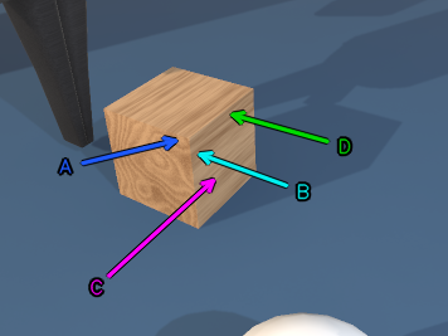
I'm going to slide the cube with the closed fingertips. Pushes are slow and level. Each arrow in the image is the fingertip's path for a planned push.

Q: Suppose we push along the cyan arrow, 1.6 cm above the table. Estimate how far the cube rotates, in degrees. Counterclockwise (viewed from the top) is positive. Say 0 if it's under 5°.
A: 0
